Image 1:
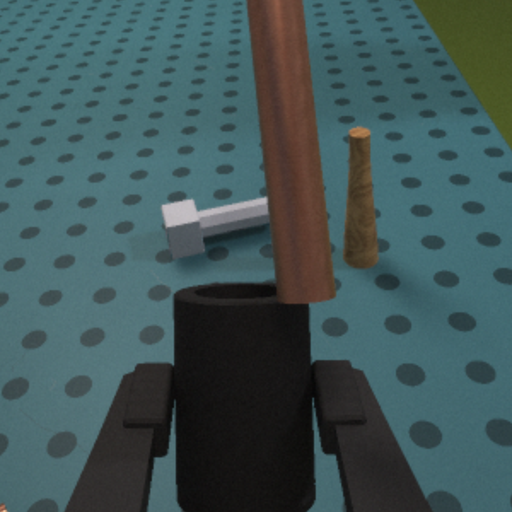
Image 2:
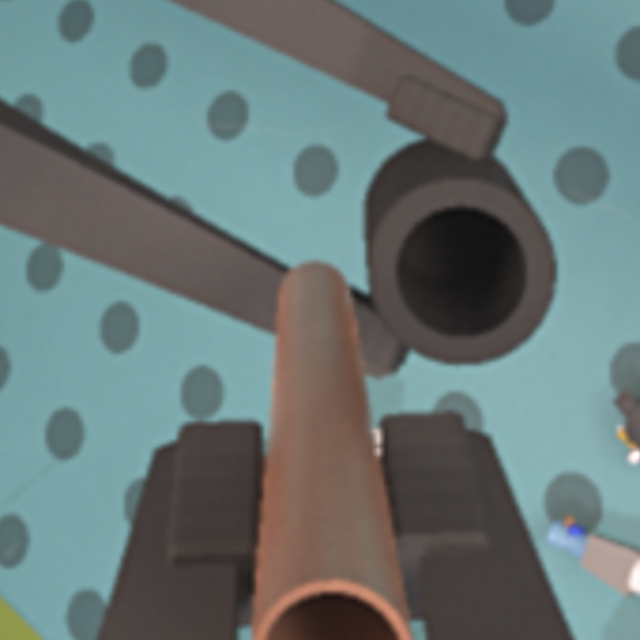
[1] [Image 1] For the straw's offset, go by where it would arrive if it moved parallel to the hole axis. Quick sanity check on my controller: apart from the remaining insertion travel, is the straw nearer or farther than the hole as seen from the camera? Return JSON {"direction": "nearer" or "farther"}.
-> {"direction": "nearer"}
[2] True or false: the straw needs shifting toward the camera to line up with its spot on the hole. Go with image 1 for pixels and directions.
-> False
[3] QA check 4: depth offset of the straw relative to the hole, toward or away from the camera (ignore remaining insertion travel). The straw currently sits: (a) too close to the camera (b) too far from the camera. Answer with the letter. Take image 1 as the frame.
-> a
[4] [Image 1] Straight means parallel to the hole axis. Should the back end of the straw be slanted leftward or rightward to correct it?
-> It should be slanted rightward.
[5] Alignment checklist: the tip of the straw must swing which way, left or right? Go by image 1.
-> left
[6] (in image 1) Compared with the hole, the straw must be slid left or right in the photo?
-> Left
